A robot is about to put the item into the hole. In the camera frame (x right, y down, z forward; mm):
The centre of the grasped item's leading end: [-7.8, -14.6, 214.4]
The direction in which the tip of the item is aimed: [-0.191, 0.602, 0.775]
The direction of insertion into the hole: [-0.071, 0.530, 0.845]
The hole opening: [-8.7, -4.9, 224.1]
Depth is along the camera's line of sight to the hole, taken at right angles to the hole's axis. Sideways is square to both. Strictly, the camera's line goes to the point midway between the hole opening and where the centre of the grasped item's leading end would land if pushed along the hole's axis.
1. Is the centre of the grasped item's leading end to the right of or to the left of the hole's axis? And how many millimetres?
left, 0.3 mm
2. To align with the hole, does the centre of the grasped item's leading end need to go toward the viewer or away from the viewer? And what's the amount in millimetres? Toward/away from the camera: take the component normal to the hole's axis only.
toward, 3.0 mm
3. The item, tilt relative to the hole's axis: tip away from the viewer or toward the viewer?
toward
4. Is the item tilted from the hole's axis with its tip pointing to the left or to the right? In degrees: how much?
left, 7°
